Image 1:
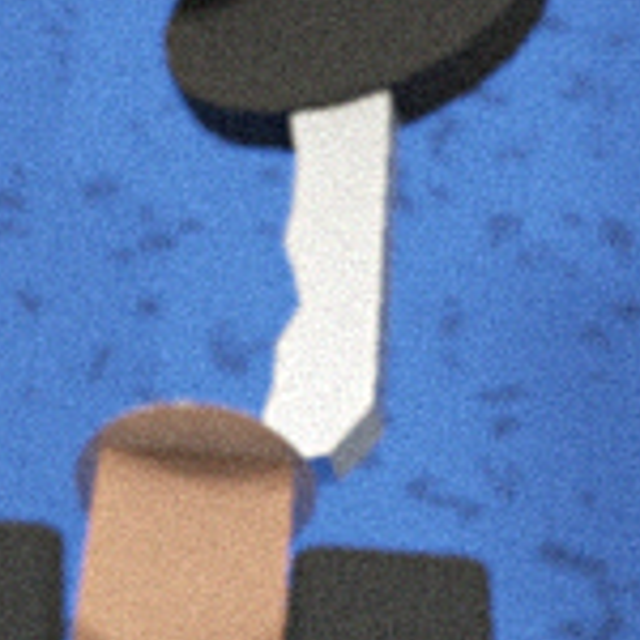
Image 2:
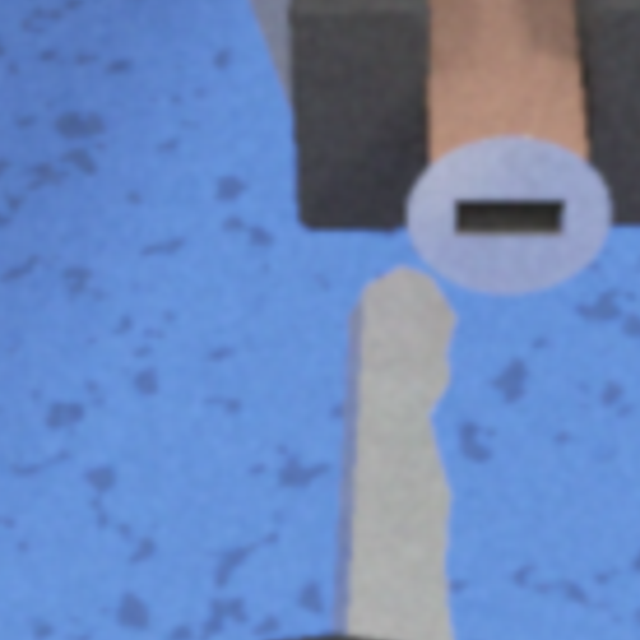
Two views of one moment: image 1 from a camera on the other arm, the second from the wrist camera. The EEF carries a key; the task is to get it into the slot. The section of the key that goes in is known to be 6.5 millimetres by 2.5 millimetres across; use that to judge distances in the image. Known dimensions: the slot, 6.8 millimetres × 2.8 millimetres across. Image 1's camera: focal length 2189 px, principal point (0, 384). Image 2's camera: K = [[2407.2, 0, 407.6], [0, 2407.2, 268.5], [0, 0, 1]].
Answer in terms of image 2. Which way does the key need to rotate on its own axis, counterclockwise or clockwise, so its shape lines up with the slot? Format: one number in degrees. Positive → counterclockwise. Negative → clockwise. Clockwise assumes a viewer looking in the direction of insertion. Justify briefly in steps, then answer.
Across its tip, its midline runs from (393, 280) to (422, 289)
Matched to the slot, that would run from (392, 284) to (424, 285)
So it's rolled about 23° clockwise
Final answer: +23
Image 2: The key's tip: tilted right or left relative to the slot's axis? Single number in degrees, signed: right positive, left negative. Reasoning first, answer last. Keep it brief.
Tip at (408, 284)
20 mm back along its center line: (401, 525)
If it were straight, that would be at (408, 526)
The difference has a component of 6.8 px left
At about 18.41 px/mm, that's 6.8 / 18.41 = 0.4 mm
Its back end leans asin(0.4 / 20) = 1° that way, so its tip points right
Final answer: +1
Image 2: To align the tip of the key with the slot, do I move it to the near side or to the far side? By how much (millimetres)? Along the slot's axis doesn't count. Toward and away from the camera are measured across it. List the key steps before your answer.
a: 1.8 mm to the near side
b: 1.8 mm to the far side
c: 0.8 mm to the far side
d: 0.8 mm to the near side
Image 2: tip at (408, 284), slot at (508, 217)
Image 1: tip at (315, 470), slot at (194, 489)
Let g be the gap along the axis, d the offset away from image 2's camera, and s the offset to the right in image 2
s ≈ -6.2 mm
In image 2 it looks 3.8 mm out along the axis: 0.64 g + 0.77 d + 0.03 s = 3.8
In image 1 it looks 1.7 mm out along the axis: 0.73 g - 0.68 d + 0.01 s = 1.7
Solving: g = 4.1 mm, d = 1.8 mm
Final answer: a
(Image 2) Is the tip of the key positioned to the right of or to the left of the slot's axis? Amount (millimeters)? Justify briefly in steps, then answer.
Tip at (408, 284), slot at (508, 217)
Gap along the axis ≈ 4.1 mm
Pushed straight in, it lands at (408, 241)
Its miss has a component of 101.4 px left
Scale that way ≈ 16.23 px/mm
Offset = 101.4 / 16.23 = 6.2 mm
Final answer: Left, 6.2 mm
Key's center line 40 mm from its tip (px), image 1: (350, 28)
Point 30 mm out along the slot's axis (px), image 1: (232, 130)
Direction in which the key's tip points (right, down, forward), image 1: [-0.16, 0.70, -0.70]
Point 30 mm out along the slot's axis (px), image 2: (527, 584)
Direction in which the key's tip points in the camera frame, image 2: [0.02, -0.65, 0.76]
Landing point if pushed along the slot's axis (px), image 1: (312, 527)
